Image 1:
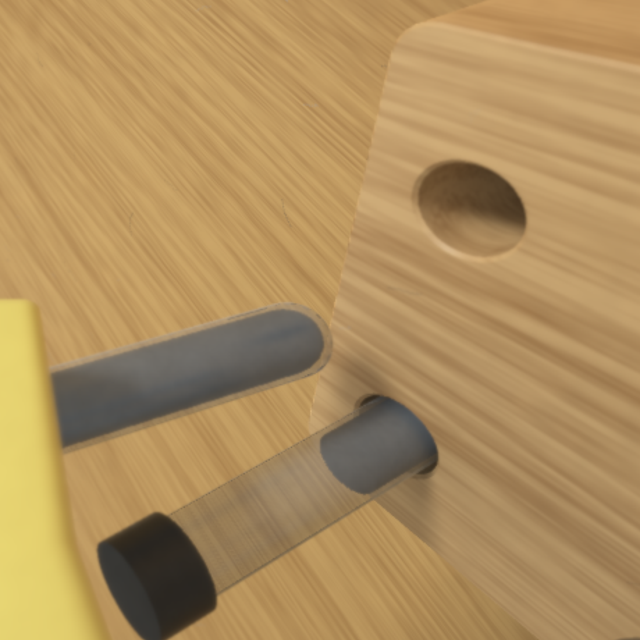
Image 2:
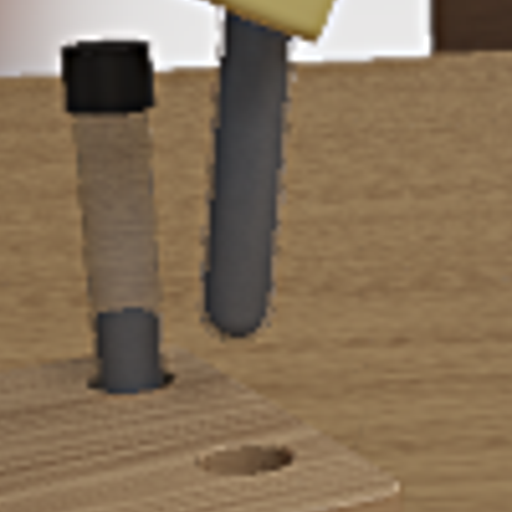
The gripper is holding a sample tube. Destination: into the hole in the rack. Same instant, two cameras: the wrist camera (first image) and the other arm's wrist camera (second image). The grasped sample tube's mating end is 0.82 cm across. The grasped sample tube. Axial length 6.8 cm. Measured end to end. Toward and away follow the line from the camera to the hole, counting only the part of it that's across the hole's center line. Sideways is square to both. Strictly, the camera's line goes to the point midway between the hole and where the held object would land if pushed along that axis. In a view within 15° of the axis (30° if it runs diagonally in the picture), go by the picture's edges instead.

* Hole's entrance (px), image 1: (465, 211)
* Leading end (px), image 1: (319, 331)
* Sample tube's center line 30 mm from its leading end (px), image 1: (78, 403)
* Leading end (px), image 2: (233, 343)
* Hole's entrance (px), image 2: (244, 458)
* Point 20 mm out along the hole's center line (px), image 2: (233, 265)
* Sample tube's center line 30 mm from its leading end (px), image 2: (254, 67)
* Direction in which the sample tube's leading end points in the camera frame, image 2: [-0.09, 0.94, 0.33]
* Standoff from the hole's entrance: 6.7 mm
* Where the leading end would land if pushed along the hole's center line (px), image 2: (236, 401)
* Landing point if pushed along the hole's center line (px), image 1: (362, 309)

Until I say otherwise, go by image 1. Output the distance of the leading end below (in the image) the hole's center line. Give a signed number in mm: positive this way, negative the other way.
4.1

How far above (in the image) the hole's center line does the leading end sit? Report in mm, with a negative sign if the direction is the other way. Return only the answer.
-4.1

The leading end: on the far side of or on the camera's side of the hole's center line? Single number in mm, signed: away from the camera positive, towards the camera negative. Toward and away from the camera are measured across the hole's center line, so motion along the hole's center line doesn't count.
18.0

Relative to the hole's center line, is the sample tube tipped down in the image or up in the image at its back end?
Up

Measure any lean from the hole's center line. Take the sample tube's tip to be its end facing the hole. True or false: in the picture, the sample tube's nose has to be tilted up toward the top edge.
True

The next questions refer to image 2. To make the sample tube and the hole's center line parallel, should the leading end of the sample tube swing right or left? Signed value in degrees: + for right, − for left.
7
